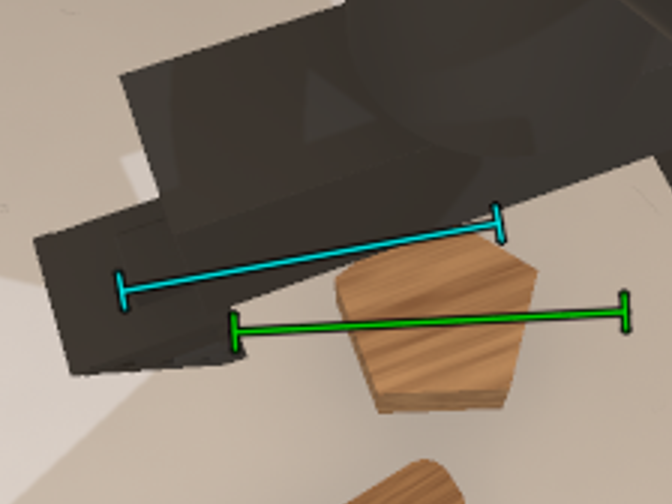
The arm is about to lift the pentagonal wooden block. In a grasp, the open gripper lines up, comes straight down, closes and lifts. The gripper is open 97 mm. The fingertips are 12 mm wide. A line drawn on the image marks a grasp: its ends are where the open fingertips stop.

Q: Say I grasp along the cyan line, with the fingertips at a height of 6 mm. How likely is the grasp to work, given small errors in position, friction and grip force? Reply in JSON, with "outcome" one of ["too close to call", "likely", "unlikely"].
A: {"outcome": "unlikely"}
